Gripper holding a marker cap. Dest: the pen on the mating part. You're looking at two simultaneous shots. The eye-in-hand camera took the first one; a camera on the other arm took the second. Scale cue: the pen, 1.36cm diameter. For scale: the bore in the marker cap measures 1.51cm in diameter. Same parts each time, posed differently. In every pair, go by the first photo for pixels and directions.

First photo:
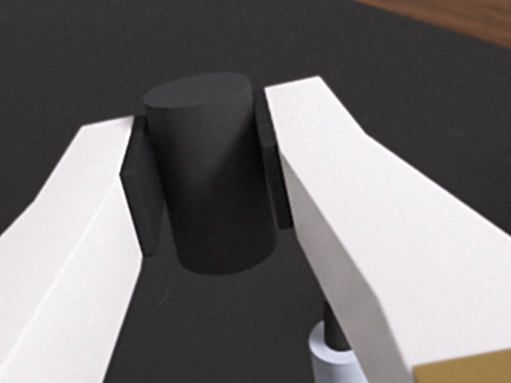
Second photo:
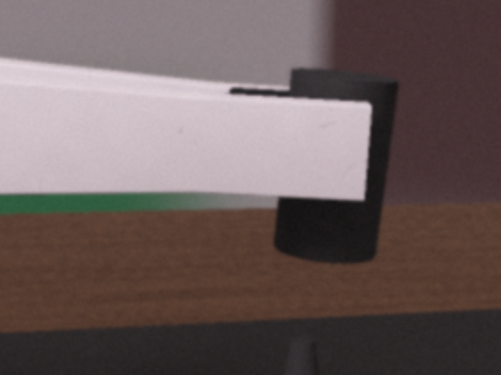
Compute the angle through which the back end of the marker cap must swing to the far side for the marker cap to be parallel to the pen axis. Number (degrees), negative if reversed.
-4.5

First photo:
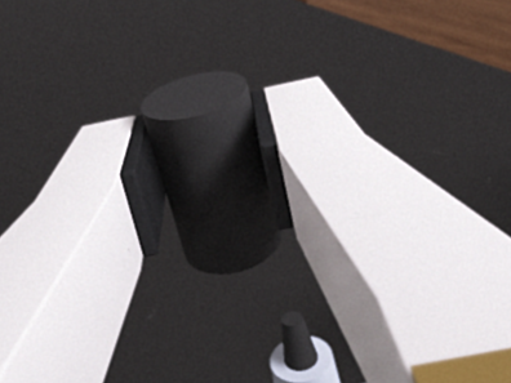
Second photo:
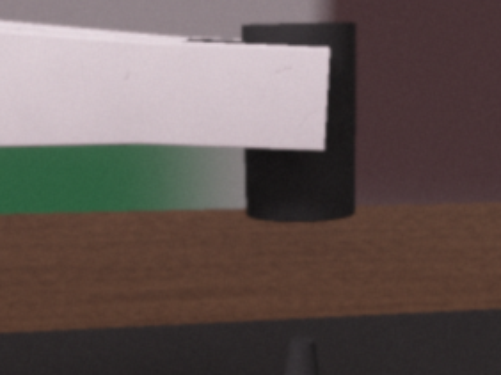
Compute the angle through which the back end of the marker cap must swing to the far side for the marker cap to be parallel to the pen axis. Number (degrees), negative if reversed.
2.2
